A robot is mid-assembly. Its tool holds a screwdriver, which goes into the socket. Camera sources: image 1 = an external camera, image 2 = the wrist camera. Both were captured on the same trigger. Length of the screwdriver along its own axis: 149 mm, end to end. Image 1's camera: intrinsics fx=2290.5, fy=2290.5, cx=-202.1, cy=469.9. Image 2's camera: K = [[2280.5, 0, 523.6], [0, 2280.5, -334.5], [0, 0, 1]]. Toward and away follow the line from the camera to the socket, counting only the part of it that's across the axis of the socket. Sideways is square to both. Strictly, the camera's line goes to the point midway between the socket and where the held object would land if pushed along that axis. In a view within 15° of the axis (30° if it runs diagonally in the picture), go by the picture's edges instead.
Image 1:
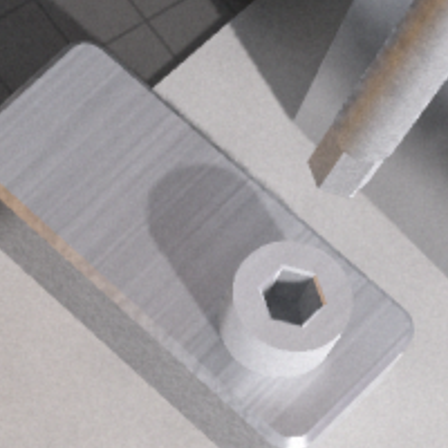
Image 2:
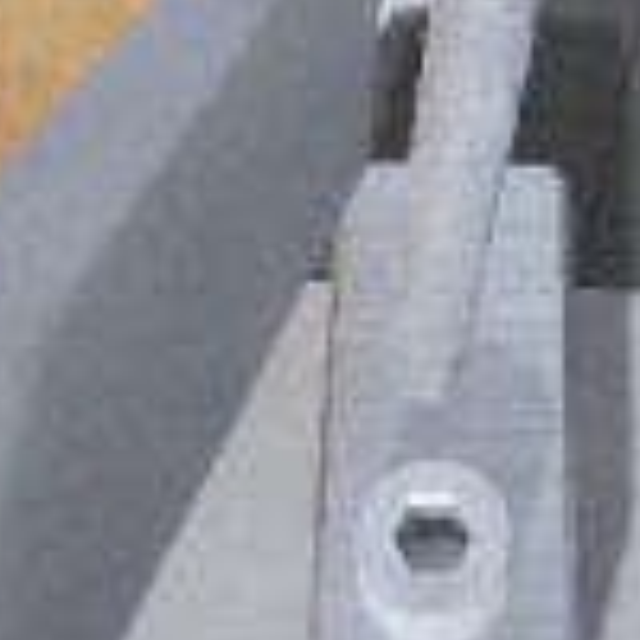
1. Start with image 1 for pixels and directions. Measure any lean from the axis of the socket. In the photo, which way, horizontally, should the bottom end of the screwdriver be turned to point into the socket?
Right
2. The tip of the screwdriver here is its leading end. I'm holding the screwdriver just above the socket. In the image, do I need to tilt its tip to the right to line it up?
Yes
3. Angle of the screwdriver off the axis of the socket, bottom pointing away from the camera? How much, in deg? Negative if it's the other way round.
-5
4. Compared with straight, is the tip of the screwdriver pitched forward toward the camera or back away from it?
The tip is pitched forward toward the camera.
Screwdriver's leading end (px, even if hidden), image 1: (336, 172)
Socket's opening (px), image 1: (292, 296)
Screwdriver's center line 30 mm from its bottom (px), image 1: (426, 44)
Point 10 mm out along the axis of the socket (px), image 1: (309, 266)
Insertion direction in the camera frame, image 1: [-0.03, 0.33, 0.94]
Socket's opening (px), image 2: (432, 536)
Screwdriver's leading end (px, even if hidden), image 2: (422, 367)
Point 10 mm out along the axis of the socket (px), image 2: (429, 498)
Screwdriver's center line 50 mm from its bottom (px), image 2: (466, 116)
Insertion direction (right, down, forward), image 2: [0.00, 0.68, 0.74]
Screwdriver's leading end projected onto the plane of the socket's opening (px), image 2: (432, 507)
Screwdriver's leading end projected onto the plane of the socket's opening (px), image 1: (275, 281)
